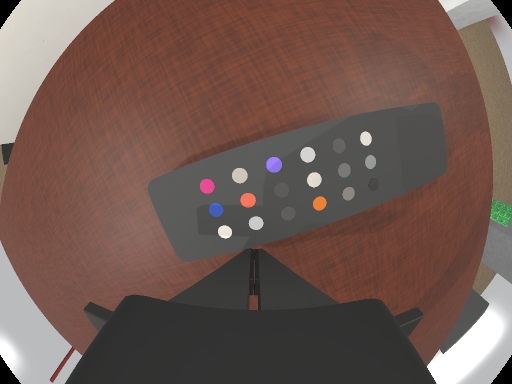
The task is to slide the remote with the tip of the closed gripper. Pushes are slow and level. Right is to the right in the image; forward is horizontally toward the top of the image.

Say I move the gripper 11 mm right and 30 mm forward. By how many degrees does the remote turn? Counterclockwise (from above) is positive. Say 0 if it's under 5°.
-13

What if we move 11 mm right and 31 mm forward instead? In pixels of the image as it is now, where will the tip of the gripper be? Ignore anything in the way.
[275, 204]
